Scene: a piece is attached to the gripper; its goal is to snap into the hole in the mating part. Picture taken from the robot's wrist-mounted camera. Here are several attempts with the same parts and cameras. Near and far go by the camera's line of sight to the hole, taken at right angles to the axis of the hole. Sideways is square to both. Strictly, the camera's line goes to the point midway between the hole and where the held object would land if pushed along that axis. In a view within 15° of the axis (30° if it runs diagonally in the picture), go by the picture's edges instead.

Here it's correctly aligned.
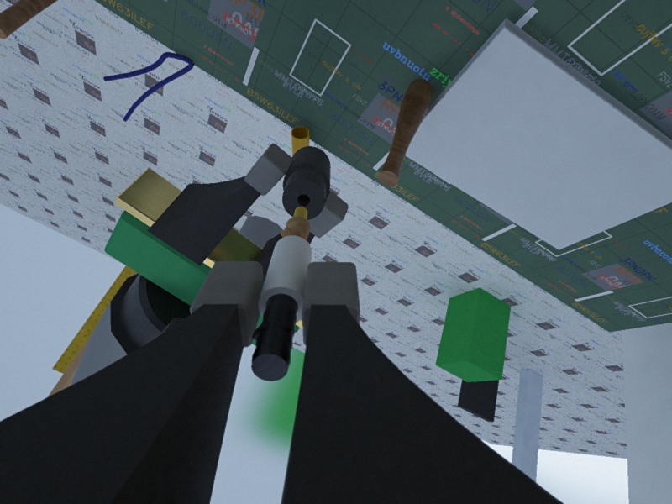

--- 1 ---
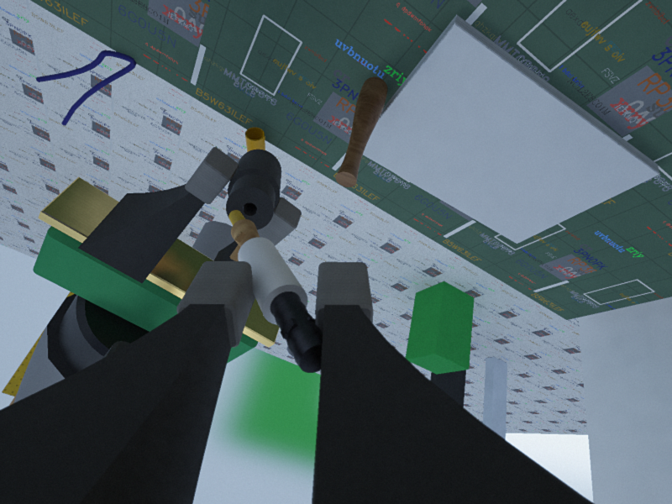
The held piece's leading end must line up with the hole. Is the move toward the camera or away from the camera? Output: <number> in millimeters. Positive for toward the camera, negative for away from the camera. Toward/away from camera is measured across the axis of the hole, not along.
2.8
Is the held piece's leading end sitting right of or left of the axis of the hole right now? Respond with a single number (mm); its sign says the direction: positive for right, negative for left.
-3.6
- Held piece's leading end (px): [235, 216]

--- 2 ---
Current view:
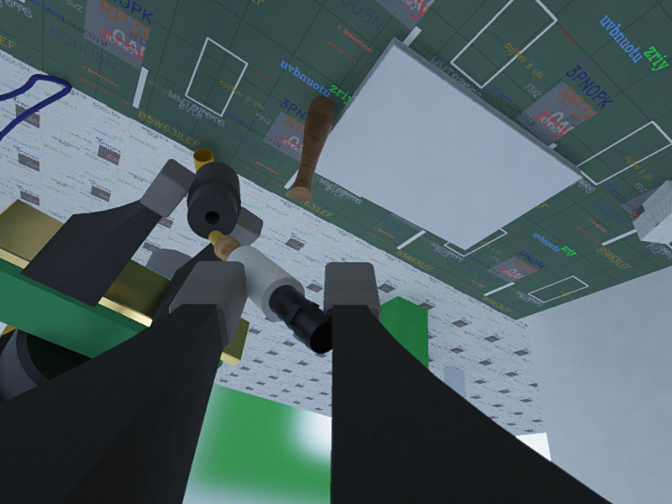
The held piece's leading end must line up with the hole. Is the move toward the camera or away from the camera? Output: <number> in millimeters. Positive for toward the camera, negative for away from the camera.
5.2
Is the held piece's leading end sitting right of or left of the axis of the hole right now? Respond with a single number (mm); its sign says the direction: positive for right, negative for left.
1.5
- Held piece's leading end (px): [215, 236]
